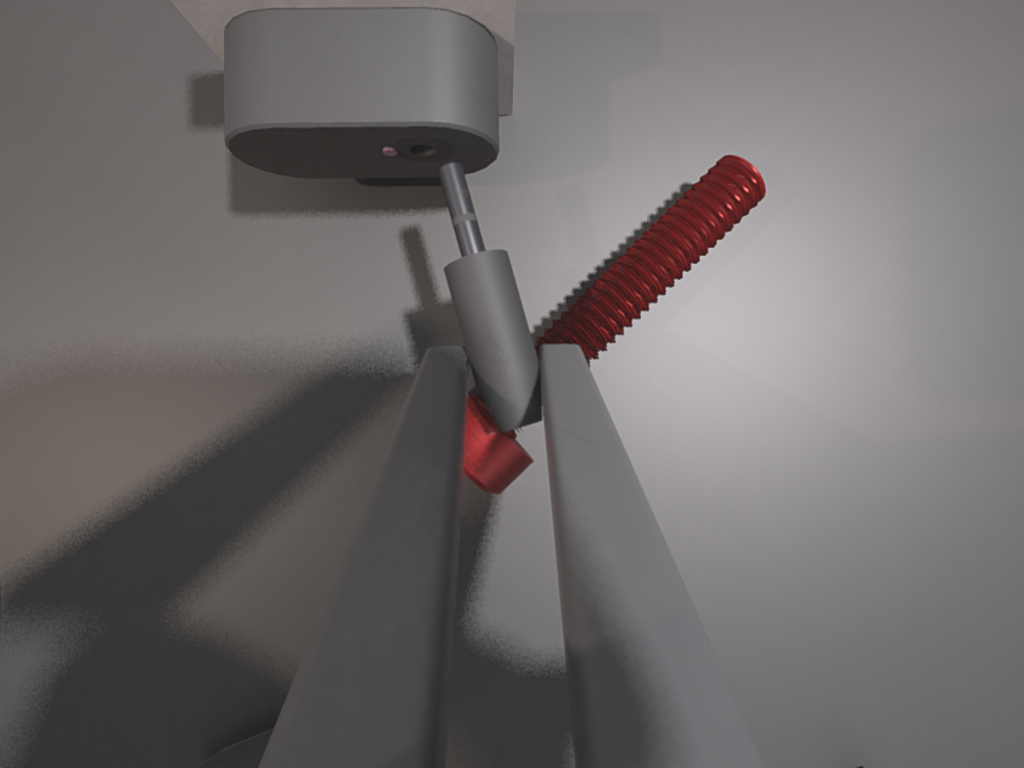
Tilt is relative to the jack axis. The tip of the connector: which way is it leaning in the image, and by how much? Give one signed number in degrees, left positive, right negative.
14.5°
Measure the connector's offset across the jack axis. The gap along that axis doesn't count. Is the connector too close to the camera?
Yes.
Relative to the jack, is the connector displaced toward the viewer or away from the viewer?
Toward the viewer
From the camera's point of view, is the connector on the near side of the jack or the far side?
The near side.
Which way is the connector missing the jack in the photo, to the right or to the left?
It's missing it to the right.
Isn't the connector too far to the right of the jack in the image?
Yes
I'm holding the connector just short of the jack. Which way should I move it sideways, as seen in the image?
Left.
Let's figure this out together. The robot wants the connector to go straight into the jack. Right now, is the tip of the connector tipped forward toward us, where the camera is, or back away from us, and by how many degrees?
Back away from us, 2.4 degrees.
